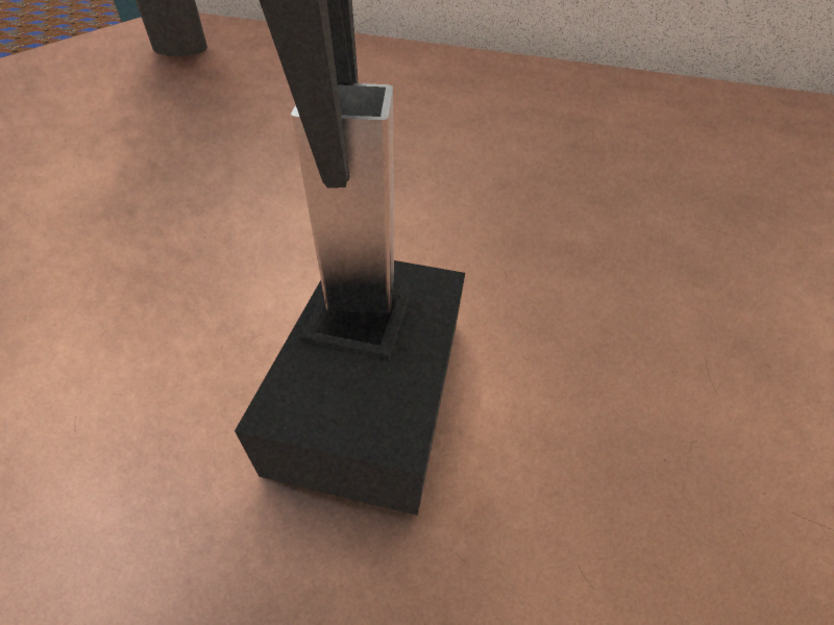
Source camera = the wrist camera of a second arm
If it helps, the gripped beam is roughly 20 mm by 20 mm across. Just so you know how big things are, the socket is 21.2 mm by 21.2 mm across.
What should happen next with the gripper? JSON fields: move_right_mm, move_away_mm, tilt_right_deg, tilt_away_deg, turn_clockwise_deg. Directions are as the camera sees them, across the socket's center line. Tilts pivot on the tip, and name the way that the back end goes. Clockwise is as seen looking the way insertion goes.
{"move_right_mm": -1.7, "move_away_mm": -2.1, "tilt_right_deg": 1, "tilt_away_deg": 1, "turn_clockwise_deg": 11}

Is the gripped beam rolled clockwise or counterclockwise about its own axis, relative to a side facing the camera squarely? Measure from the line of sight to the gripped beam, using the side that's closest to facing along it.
clockwise
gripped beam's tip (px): (361, 289)
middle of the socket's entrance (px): (357, 313)
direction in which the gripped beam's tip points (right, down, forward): [-0.04, 0.68, 0.73]
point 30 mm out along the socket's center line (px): (352, 239)
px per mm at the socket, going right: 3.0
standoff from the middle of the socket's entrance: 8.6 mm
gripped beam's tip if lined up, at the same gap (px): (356, 294)
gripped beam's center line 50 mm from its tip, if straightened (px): (351, 134)
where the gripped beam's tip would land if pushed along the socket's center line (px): (362, 308)
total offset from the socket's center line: 2.7 mm
